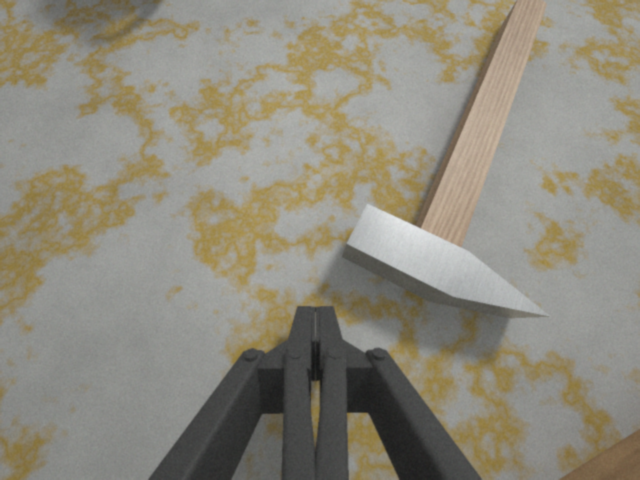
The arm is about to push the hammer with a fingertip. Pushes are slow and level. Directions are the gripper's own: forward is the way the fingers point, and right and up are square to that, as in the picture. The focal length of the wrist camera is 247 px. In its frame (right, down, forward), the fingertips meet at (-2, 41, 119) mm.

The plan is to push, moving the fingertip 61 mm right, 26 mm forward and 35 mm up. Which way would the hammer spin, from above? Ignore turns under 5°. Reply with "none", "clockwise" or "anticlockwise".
none
